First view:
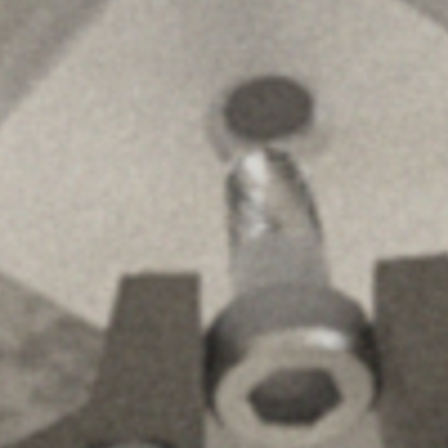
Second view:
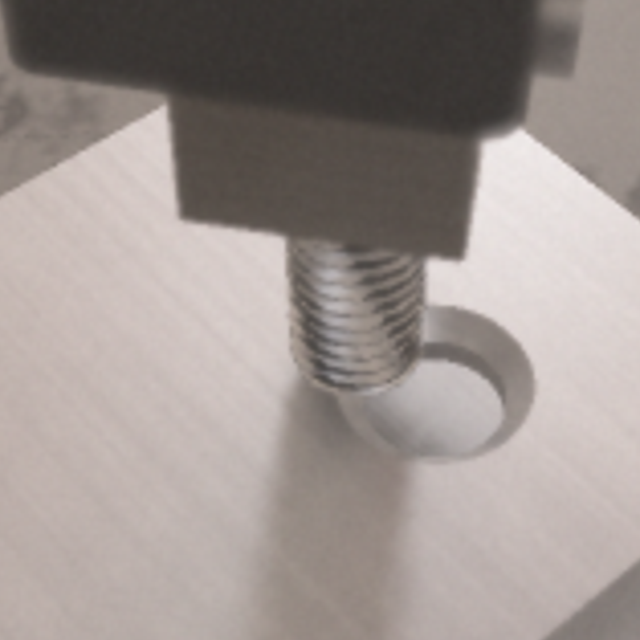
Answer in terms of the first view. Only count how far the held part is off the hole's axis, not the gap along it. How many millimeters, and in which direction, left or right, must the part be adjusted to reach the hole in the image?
1 mm, right
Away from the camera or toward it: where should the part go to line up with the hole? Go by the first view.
Toward it
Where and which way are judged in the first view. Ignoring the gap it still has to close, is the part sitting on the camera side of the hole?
No
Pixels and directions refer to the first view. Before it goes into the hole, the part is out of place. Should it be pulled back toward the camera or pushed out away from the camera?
Pulled back
